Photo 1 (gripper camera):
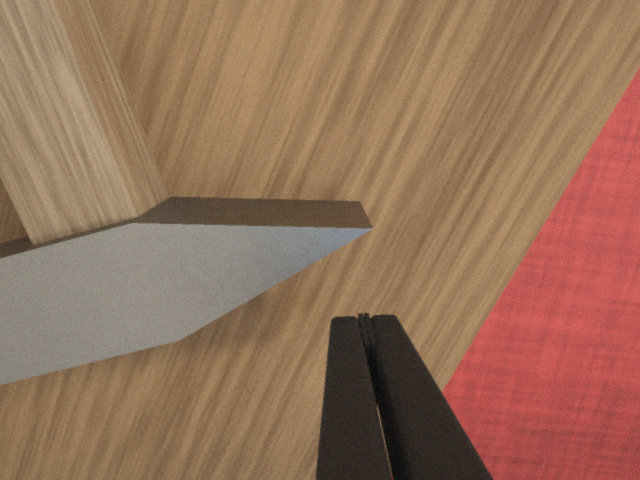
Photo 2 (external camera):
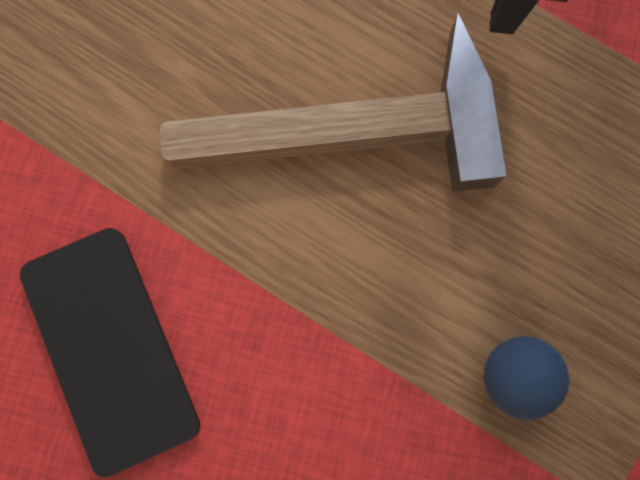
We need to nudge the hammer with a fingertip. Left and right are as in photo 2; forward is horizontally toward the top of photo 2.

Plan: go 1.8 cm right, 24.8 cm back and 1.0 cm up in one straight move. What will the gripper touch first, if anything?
The ball
